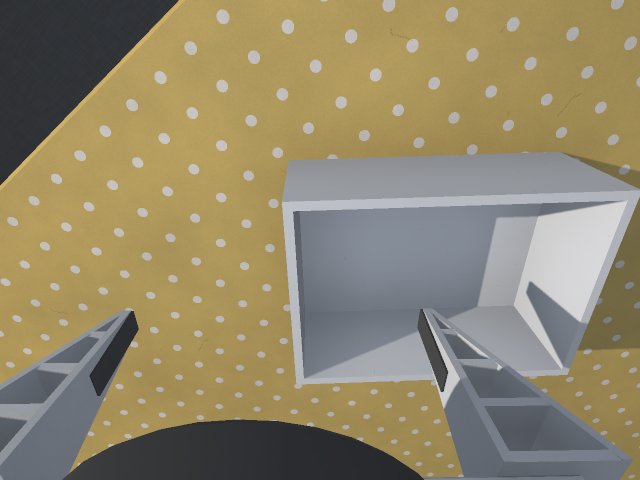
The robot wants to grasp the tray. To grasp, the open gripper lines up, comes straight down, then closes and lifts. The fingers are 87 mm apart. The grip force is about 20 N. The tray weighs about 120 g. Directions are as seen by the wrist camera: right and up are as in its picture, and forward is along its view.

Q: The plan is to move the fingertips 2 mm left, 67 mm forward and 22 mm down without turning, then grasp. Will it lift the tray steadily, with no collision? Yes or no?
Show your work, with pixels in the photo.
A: Open fingertips: (198, 337) and (378, 335)
Their height above the table: 47 mm
Way in: clear.
The fingers overlap it by 7 mm from their tips.
Width at the pads: 3 mm
Once gripped, the pads press on it head-on.
Weight: about 120 g
Center of mass: (424, 260), 70 mm horizontally from the middle of where it's gripped
The pads can hold that.
Answer: Yes
